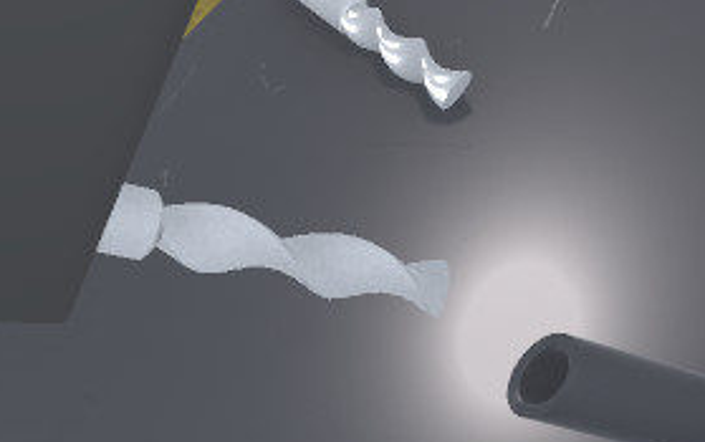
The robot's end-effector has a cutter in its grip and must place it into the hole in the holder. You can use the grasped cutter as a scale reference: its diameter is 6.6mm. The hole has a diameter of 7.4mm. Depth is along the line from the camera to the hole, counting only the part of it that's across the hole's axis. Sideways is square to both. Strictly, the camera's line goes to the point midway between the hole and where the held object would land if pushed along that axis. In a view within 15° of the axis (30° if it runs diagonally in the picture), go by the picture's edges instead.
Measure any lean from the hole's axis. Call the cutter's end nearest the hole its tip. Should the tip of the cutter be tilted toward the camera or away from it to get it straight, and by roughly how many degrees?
Toward the camera, 5°
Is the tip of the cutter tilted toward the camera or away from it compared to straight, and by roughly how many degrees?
Away from the camera, 5°
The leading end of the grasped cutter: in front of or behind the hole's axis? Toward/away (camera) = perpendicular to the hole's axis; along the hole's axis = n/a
In front
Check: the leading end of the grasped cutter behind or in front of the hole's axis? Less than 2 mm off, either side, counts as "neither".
In front
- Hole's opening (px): [541, 375]
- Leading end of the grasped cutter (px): [438, 289]
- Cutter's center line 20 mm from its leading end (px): [295, 258]
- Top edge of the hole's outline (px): [557, 346]
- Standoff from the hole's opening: 21.6 mm
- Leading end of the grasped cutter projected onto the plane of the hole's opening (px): [581, 331]
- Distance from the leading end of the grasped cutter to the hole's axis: 6.5 mm
